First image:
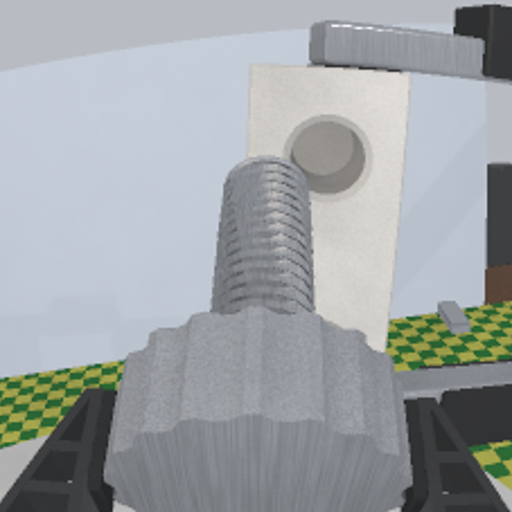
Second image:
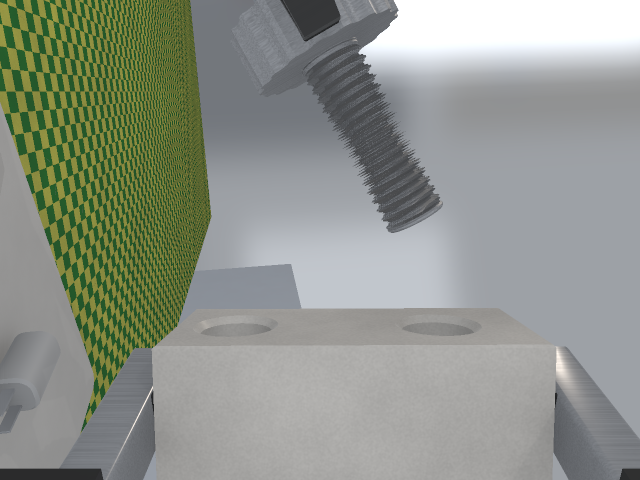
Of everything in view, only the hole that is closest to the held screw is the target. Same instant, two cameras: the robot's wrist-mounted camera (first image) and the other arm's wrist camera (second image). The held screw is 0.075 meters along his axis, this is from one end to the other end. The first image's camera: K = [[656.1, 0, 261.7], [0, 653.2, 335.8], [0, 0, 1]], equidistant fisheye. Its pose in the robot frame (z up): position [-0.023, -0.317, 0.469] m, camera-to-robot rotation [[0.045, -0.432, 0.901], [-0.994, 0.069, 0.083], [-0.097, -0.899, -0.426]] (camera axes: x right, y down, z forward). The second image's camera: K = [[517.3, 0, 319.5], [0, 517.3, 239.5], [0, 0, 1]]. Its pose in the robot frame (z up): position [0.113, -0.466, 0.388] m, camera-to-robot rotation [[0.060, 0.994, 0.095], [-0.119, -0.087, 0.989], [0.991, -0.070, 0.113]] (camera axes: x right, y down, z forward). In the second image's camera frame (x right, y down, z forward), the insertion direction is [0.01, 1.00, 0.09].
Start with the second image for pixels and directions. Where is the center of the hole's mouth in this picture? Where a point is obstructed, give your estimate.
[437, 324]
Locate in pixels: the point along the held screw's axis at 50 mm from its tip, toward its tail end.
[339, 76]
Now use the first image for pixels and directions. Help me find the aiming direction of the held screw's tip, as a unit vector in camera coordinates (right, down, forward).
[0.02, -0.78, 0.62]
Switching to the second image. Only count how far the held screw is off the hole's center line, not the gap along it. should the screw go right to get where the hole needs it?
yes
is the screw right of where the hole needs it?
no
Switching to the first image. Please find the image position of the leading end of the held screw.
[266, 188]
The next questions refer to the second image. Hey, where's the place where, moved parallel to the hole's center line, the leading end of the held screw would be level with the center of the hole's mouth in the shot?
[415, 312]
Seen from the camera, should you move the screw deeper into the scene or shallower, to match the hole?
Shallower
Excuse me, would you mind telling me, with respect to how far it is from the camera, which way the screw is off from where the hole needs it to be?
Too far from the camera
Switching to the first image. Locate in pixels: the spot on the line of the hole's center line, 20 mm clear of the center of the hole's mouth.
[331, 169]
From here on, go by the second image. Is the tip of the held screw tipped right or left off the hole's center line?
right
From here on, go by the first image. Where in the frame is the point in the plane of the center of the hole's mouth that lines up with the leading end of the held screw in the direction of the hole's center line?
[271, 170]
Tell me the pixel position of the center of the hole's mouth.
[328, 159]
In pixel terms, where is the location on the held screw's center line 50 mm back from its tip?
[261, 366]
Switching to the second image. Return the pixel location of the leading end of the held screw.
[416, 218]
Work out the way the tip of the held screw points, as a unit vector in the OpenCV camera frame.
[0.49, 0.87, 0.11]
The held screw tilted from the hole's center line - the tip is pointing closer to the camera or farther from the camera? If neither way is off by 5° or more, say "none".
farther
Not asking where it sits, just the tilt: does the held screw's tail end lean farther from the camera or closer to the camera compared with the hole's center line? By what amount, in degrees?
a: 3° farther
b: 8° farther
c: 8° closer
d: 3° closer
c
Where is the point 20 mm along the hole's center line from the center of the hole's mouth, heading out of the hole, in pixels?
[438, 256]
